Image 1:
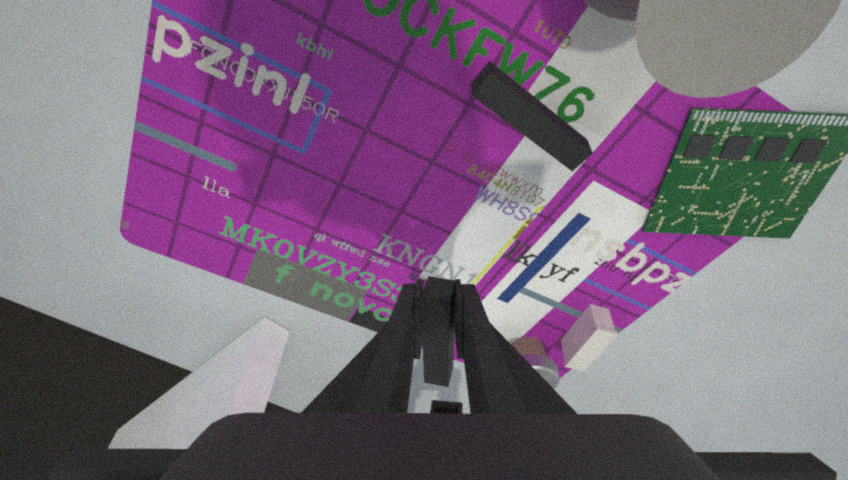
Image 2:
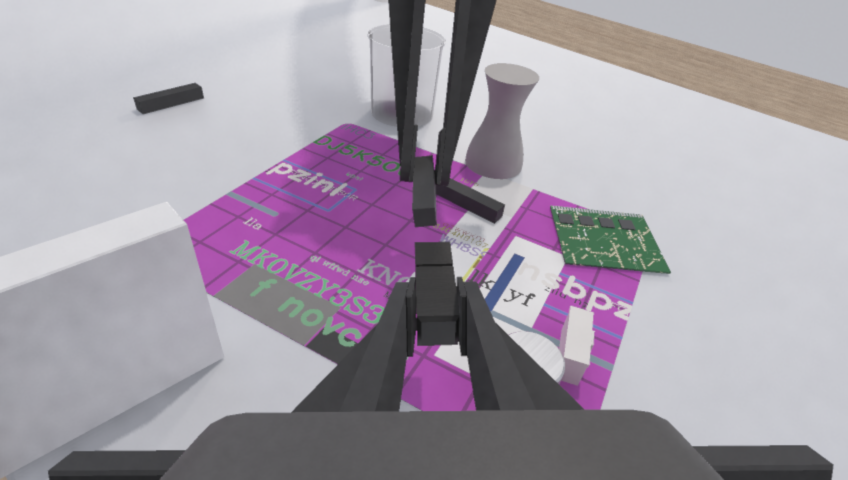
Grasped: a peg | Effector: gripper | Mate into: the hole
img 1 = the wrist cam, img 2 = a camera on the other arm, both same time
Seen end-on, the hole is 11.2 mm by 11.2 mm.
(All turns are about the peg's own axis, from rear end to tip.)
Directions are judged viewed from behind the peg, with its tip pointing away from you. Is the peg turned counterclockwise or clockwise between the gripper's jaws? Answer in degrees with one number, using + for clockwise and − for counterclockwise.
13
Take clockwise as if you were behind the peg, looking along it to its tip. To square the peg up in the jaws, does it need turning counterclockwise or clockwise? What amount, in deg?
13° counterclockwise
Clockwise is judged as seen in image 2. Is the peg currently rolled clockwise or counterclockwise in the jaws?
Counterclockwise
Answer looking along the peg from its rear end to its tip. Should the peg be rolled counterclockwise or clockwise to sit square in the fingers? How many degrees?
13° counterclockwise
